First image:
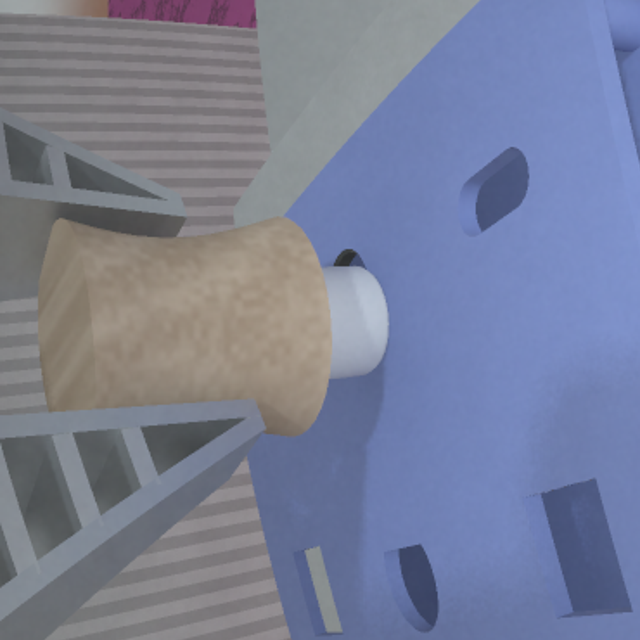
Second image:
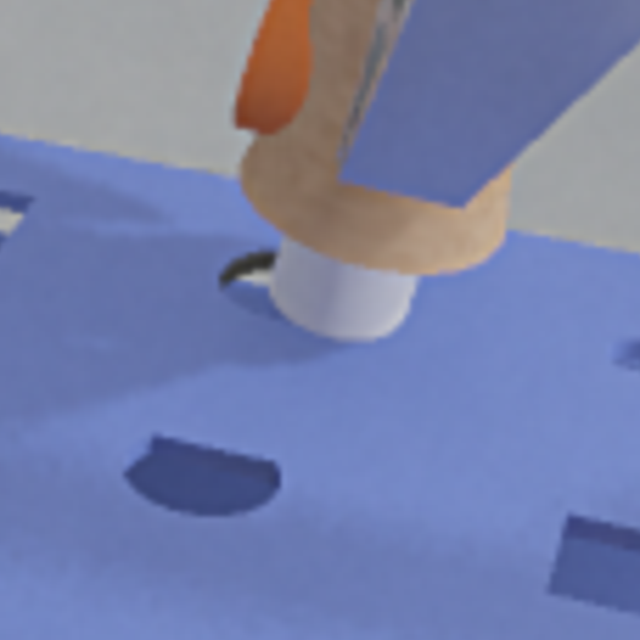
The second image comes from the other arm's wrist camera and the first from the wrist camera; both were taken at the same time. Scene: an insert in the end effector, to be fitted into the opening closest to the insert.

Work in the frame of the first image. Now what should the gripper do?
Swing the insert's back end 8° away from the viewer, pivoting on its tip. Shift the insert 1.7 mm toward the top of the picture and 4.8 mm away from the viewer. Then guide it straight in.
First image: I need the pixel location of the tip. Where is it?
(360, 320)
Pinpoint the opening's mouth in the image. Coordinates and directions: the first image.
(349, 305)
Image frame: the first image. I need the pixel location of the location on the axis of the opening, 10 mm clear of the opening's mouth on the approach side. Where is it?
(269, 311)
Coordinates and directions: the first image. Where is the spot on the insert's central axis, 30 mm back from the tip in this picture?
(103, 342)
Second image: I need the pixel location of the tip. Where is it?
(335, 301)
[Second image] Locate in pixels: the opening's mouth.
(293, 285)
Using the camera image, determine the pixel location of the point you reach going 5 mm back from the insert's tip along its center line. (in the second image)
(352, 252)
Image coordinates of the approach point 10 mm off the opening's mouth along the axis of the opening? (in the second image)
(311, 181)
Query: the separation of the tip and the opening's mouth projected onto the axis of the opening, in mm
0.9 mm
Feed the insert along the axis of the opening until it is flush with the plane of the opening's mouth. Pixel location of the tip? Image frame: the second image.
(333, 310)
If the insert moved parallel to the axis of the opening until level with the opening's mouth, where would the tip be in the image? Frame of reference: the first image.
(367, 319)
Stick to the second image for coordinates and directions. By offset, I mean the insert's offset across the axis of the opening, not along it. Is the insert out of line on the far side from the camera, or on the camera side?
On the camera side, 3.5 mm.
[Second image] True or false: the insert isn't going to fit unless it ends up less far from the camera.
False
